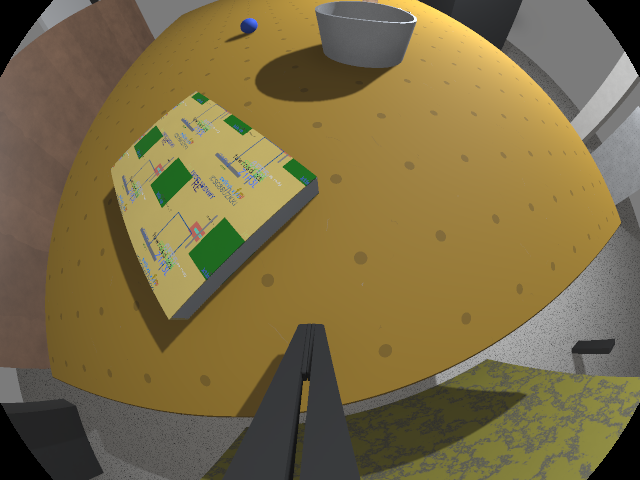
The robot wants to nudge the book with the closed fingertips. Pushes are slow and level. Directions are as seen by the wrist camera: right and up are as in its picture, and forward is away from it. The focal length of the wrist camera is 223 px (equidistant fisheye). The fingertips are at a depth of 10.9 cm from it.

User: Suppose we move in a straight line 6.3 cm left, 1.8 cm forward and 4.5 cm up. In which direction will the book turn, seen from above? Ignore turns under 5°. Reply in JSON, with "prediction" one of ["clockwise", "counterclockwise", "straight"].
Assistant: {"prediction": "straight"}
